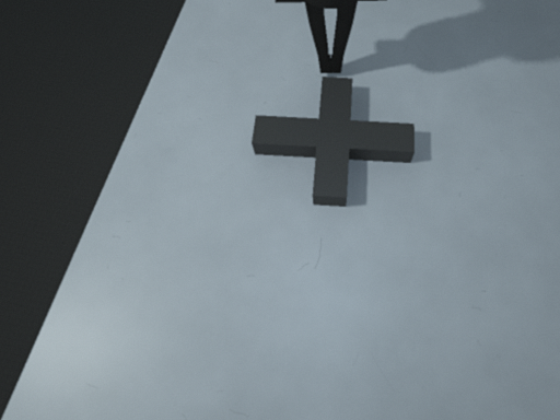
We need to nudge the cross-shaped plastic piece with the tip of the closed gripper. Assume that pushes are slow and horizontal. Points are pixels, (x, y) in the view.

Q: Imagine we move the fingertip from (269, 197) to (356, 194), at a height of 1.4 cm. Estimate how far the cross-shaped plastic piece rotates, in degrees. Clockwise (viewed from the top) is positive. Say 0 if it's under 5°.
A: -32
